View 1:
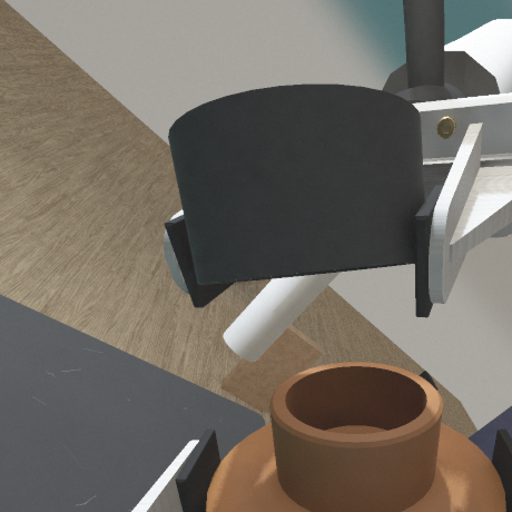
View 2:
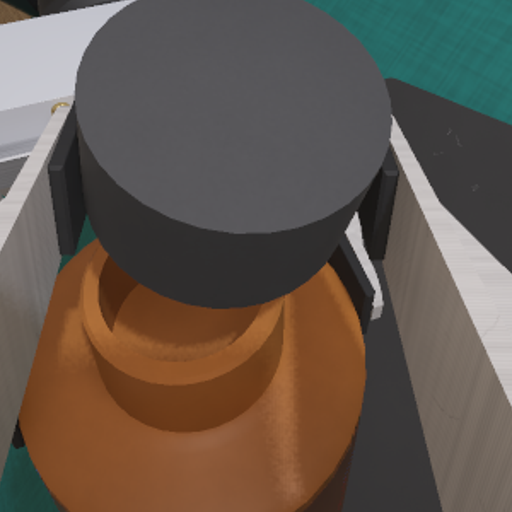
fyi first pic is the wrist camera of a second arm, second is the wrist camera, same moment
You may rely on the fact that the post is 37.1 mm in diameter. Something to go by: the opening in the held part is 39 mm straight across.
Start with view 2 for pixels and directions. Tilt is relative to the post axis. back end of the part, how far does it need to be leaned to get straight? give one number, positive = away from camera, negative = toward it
+11°
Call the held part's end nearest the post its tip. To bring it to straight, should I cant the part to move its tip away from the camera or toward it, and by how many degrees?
Tip toward the camera, 11°
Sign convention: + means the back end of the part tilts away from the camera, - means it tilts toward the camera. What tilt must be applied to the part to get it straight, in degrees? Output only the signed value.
+11
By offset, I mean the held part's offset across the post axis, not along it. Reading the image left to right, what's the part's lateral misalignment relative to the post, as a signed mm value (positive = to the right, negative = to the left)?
+7.8 mm
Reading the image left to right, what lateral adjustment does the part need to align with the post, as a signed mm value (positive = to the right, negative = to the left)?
-7.8 mm
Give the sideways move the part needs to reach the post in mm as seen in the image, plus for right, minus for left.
-7.8 mm
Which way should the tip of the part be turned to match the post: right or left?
Right
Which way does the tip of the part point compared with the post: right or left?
Left
